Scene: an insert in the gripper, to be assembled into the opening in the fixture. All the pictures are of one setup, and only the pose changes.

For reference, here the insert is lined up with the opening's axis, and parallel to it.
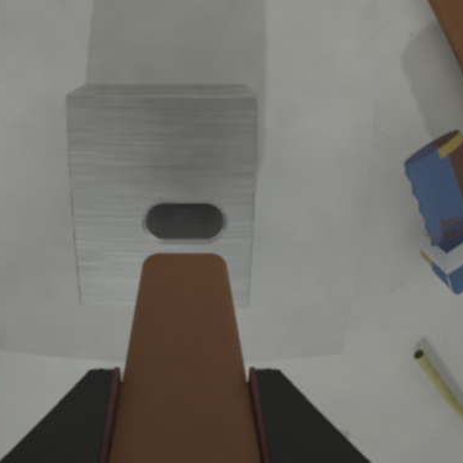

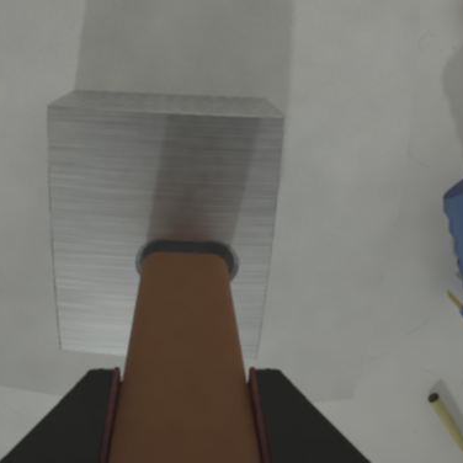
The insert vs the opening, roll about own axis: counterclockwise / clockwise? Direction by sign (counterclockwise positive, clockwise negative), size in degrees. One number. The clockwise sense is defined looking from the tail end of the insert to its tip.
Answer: 0.0
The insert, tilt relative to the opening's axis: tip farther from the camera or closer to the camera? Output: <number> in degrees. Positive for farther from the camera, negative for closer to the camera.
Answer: 0.0
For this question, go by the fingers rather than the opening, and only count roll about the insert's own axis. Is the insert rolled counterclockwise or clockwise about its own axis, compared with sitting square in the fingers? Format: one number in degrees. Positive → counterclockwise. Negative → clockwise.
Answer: -2.4

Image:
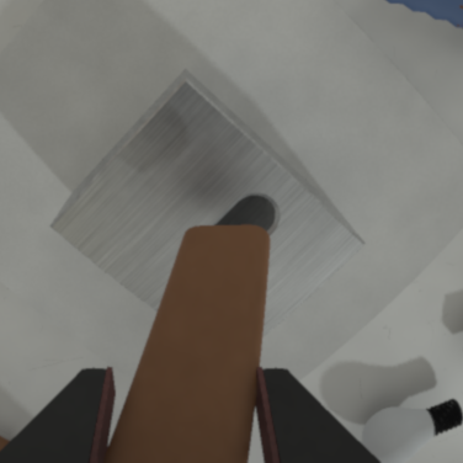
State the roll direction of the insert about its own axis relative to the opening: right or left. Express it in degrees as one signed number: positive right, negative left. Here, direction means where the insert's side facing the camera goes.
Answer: 40.8
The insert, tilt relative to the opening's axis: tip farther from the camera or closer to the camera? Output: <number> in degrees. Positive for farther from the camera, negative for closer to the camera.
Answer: -8.7
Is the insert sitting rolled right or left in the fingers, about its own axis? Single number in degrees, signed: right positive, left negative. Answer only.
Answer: -7.8

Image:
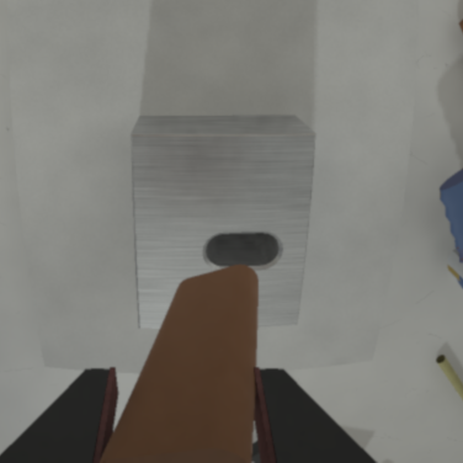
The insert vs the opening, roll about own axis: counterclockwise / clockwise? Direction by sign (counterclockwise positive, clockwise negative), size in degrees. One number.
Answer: 20.0
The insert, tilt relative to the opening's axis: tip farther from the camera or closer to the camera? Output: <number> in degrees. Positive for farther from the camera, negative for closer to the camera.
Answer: 9.3
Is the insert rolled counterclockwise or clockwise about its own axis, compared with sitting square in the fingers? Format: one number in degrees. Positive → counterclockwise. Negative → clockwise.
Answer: 19.4

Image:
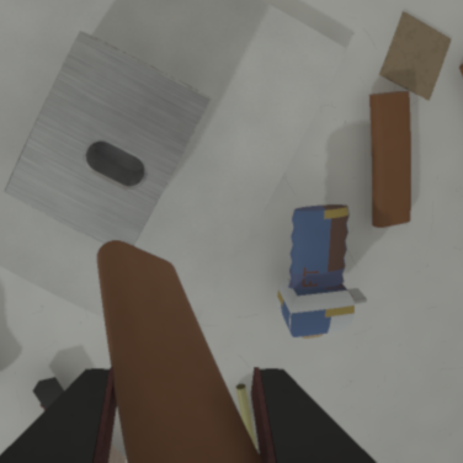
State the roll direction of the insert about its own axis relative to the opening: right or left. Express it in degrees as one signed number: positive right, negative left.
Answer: 3.4
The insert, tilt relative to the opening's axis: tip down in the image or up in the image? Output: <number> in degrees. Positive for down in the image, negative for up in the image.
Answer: -6.0
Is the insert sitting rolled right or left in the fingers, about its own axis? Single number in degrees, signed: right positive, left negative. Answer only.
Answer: 31.6
